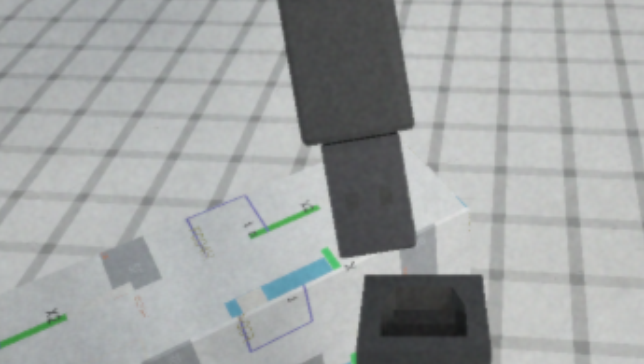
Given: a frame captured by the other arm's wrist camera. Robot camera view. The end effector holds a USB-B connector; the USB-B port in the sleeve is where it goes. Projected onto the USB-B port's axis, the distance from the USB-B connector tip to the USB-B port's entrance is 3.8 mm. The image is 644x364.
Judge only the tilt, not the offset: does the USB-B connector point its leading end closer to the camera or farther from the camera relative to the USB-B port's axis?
Closer

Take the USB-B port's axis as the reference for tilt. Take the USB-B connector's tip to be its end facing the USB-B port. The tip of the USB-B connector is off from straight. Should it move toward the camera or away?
away

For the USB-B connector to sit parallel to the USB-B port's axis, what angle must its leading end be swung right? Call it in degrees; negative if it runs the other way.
-8

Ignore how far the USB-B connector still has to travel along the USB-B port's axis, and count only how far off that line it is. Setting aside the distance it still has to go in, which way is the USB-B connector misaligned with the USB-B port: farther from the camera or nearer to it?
Farther

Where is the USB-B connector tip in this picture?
(380, 247)

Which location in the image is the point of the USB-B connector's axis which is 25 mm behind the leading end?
(341, 16)

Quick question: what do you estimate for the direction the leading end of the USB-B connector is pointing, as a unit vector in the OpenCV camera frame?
[0.16, 0.99, 0.05]

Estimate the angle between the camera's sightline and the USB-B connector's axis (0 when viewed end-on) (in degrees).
81°

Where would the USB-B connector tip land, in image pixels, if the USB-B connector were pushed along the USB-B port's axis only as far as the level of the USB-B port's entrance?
(381, 276)
